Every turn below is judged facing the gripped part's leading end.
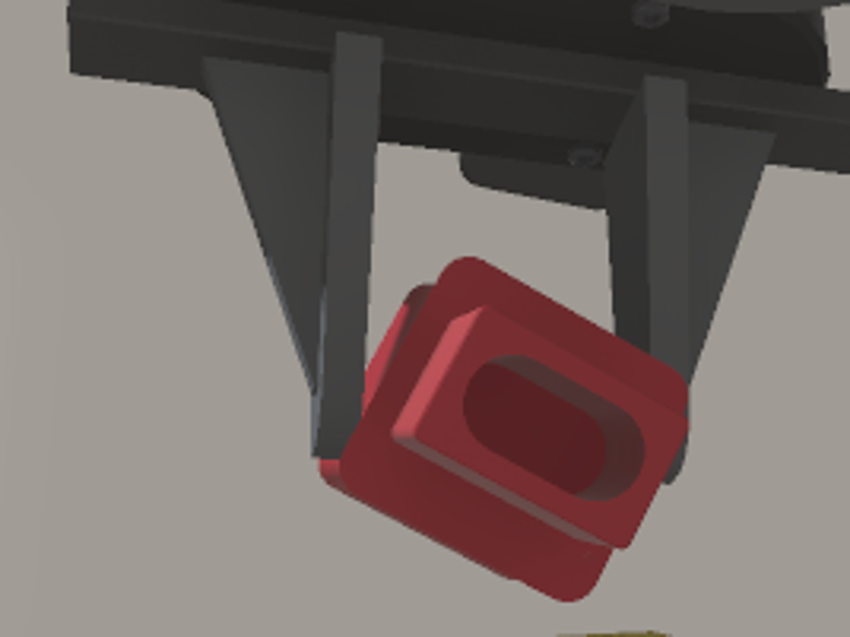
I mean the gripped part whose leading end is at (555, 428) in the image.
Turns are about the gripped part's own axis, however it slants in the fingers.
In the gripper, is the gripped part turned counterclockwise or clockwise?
clockwise

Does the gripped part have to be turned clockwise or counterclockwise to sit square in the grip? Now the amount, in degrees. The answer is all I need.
24 degrees counterclockwise
